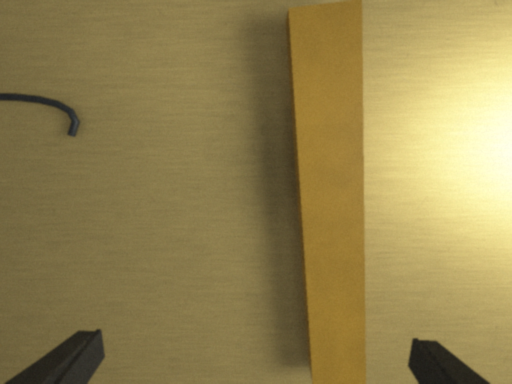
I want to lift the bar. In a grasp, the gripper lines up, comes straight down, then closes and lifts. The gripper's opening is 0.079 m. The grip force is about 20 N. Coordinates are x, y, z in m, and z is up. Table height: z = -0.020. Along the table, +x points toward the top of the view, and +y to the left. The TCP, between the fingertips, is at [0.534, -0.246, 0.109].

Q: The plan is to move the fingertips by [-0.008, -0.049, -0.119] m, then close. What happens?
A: It's held firmly, and lifts cleanly.
